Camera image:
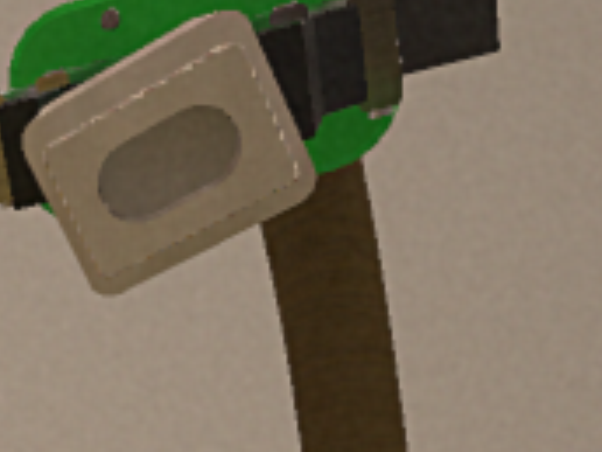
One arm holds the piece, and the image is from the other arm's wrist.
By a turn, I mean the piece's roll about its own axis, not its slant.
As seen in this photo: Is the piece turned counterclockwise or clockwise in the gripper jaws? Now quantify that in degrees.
Counterclockwise, 15.2°
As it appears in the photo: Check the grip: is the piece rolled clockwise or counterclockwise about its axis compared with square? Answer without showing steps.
Counterclockwise
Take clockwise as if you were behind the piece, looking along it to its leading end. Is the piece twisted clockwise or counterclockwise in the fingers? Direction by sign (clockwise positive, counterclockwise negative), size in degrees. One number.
15.2
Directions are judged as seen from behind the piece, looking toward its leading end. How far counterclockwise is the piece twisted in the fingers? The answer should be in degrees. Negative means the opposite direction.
-15.2
